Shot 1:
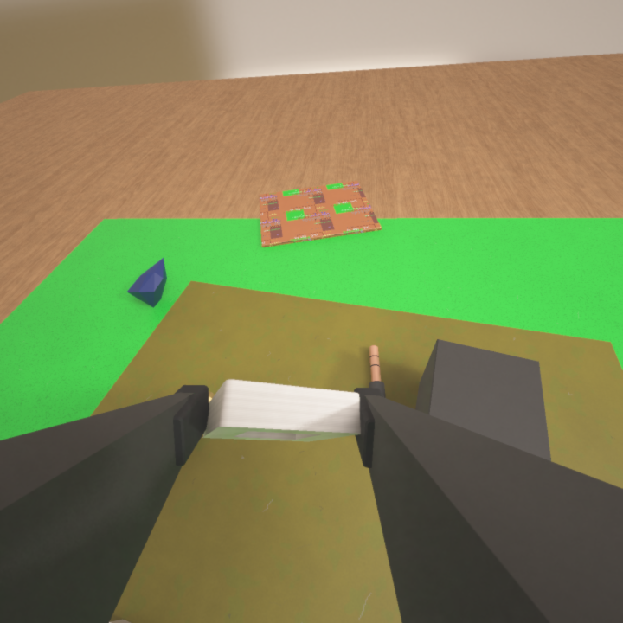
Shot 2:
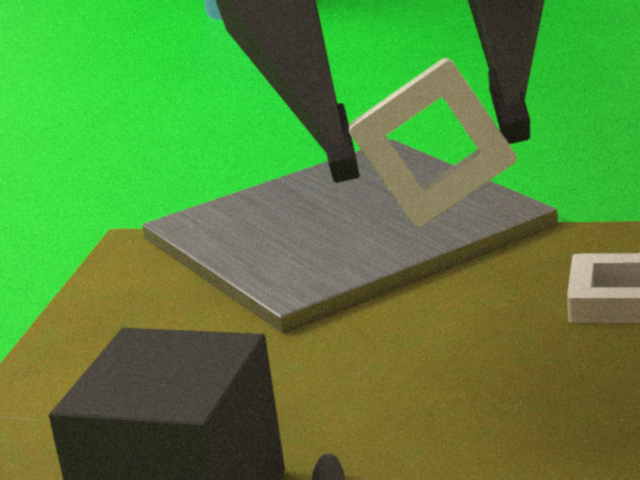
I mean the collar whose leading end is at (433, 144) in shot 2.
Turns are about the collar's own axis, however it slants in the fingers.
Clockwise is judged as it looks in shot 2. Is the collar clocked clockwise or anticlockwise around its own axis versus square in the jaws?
Anticlockwise
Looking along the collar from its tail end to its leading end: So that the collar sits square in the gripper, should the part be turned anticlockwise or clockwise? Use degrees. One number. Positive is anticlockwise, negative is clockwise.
22
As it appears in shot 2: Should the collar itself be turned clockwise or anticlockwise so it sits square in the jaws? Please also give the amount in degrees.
22 degrees clockwise
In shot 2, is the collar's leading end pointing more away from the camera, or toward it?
Toward
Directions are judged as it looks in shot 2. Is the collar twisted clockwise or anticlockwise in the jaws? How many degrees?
22 degrees anticlockwise
